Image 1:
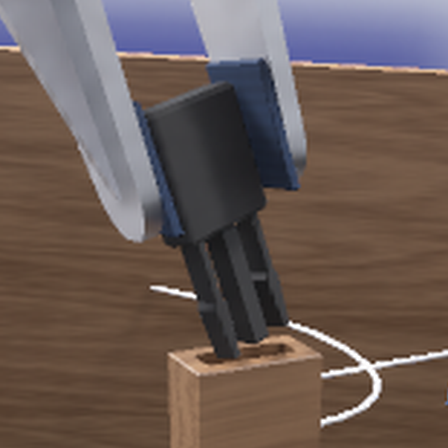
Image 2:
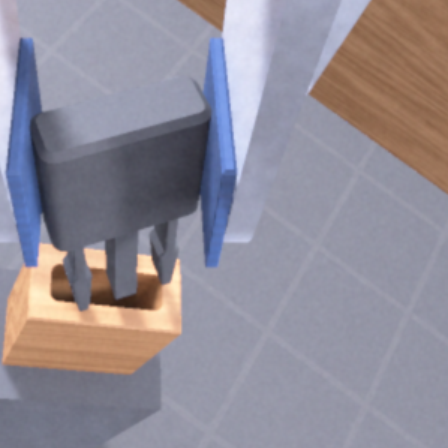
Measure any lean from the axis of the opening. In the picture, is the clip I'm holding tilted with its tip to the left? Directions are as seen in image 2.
No

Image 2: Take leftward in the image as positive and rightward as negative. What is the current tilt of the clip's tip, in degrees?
-15°

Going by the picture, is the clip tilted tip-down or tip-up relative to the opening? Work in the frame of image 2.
tip-down

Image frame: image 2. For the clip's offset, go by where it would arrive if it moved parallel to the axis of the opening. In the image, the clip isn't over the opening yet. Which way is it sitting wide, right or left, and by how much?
Right, 2 mm

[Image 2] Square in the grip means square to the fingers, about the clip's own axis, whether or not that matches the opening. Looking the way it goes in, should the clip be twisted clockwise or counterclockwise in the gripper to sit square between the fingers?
It should be twisted clockwise in the gripper.

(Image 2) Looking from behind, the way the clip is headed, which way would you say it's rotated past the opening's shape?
Counterclockwise.
